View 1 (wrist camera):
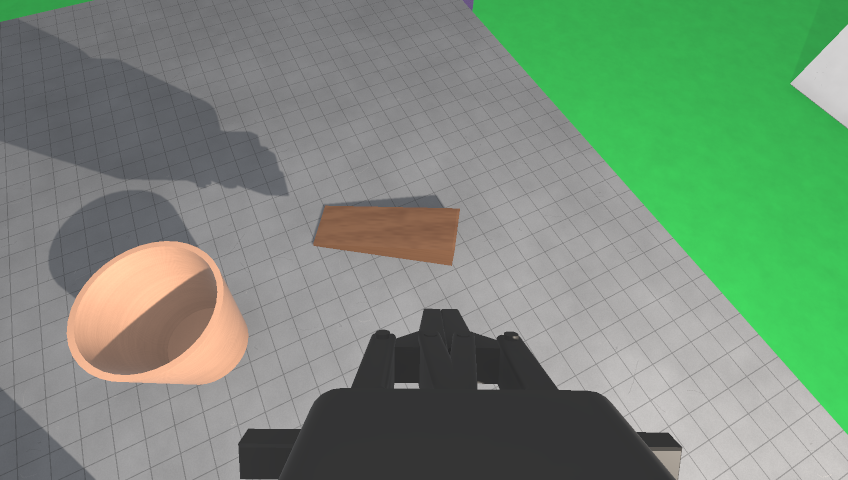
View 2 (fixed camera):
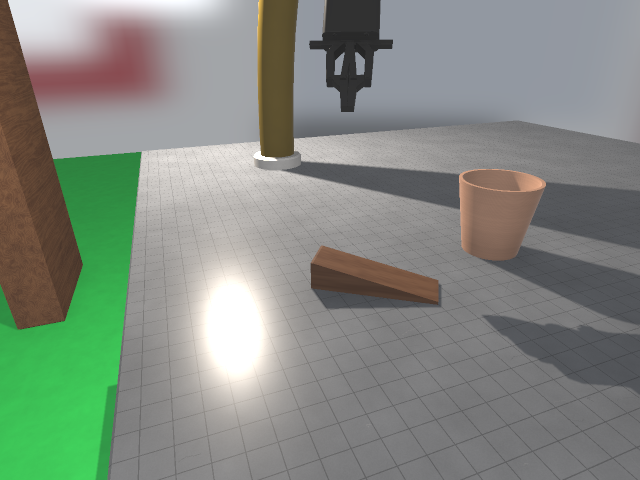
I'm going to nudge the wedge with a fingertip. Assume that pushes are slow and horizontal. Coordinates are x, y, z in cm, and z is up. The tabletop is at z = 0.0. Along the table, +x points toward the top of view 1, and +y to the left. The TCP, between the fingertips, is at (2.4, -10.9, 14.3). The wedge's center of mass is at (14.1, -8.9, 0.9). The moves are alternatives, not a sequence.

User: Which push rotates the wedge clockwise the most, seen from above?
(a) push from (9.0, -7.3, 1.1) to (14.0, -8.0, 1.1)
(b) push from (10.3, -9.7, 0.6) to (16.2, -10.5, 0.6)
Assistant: (a)

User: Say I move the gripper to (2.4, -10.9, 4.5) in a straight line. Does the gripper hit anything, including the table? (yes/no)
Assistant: no

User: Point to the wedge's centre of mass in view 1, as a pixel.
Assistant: (404, 232)

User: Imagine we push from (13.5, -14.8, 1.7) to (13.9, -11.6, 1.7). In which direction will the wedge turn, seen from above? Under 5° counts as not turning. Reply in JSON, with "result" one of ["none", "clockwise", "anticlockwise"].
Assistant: {"result": "none"}

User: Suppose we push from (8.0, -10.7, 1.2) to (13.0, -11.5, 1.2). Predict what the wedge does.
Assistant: It slides, and turns counterclockwise by about 15° (seen from above).

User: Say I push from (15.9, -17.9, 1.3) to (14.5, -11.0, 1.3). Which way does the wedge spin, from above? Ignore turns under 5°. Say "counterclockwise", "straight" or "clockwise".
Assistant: straight

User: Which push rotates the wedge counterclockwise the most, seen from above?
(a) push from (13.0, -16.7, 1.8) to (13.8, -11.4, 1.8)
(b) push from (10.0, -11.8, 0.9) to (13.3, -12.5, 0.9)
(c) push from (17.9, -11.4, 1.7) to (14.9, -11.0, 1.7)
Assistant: (b)

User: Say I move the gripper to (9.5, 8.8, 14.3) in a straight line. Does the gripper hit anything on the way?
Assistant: No.

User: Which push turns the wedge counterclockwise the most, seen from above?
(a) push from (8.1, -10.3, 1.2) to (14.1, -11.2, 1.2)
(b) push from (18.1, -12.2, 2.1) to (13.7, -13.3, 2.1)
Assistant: (a)

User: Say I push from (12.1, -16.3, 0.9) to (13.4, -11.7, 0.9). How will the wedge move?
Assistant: It slides along with almost no turn.

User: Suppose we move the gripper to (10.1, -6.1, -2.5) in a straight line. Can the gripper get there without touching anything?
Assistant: No

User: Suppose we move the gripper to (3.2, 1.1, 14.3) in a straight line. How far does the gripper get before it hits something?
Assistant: All the way

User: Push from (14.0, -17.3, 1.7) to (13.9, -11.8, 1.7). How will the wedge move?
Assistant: It slides along with almost no turn.
